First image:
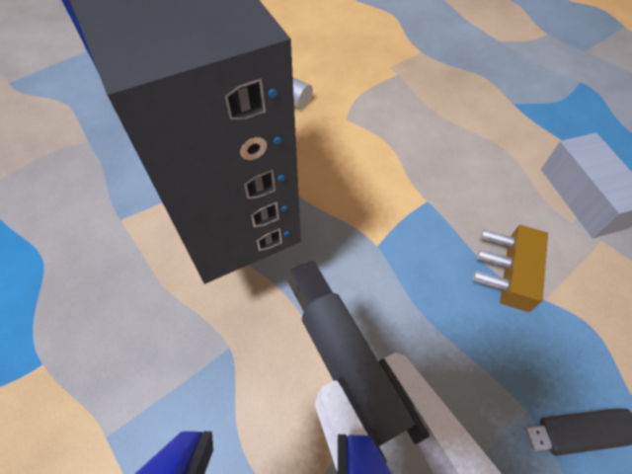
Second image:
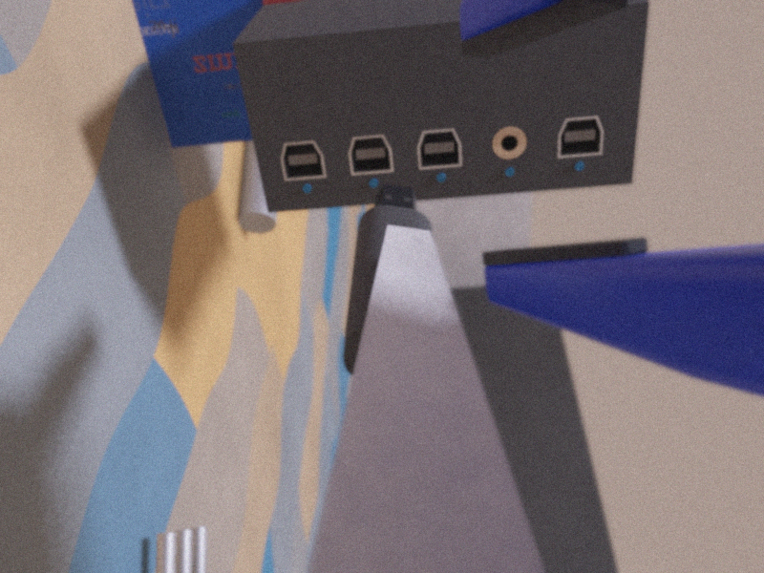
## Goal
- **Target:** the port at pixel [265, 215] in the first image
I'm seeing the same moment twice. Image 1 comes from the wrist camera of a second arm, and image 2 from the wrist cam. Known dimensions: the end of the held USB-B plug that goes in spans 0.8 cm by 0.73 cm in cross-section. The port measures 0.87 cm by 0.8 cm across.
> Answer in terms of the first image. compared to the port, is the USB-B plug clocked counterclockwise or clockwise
clockwise

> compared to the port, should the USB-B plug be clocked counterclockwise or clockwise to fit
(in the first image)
counterclockwise

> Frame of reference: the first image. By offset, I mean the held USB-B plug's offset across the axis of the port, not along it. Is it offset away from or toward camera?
Toward

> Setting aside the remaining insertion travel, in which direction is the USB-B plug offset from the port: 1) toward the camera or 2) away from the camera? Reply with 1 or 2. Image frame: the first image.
1
